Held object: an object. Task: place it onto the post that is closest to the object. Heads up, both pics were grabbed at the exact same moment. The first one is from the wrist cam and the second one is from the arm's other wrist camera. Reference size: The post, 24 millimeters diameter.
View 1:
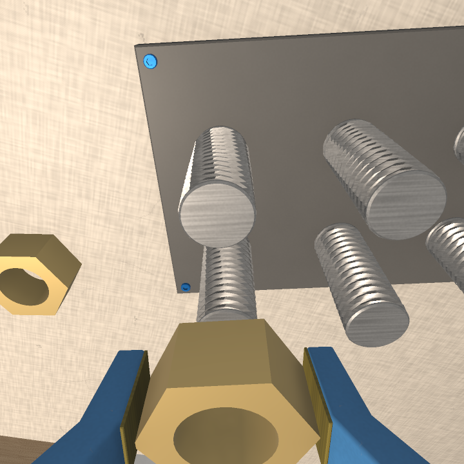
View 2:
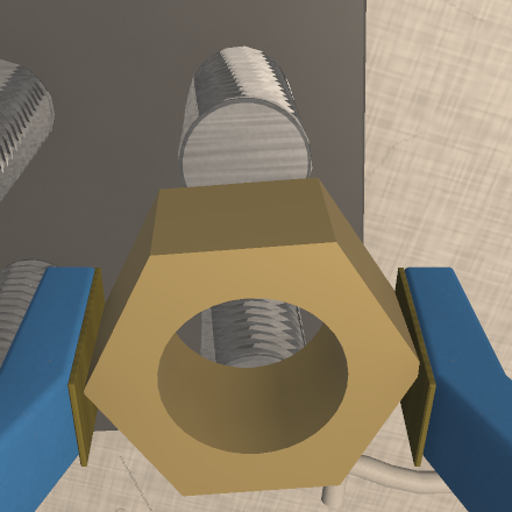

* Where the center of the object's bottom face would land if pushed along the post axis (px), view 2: [243, 237]
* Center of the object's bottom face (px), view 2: [247, 300]

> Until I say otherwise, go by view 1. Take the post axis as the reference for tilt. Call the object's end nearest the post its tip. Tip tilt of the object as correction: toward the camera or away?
As correction, the tip should be tilted 5° toward the camera.

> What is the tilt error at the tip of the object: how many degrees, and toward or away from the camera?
5° away from the camera
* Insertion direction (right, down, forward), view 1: [-0.01, -0.53, 0.85]

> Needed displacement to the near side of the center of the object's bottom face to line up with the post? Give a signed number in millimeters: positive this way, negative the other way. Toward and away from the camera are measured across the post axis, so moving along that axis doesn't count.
-13.4

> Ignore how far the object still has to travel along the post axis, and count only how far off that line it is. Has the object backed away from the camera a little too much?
No
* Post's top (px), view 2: [245, 165]
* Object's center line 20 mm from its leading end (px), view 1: [226, 440]
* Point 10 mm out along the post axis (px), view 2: [246, 182]
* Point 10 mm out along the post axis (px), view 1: [226, 356]
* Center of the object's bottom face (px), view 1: [227, 372]
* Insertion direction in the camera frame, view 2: [-0.02, -0.41, 0.91]

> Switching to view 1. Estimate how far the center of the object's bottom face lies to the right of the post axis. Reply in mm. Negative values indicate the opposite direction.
0.1

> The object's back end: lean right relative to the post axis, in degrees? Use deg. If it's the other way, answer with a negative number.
-1
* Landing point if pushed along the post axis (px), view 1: [227, 307]
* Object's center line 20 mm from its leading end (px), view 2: [252, 378]
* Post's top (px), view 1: [227, 333]
